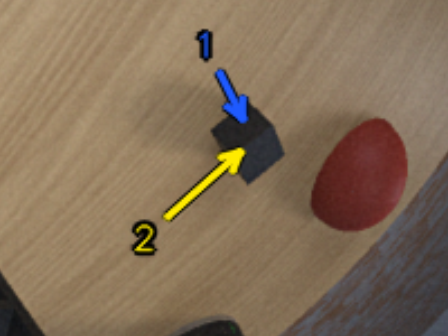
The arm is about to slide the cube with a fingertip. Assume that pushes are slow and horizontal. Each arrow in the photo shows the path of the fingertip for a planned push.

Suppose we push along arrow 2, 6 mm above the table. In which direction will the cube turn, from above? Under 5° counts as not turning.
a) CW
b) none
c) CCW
c
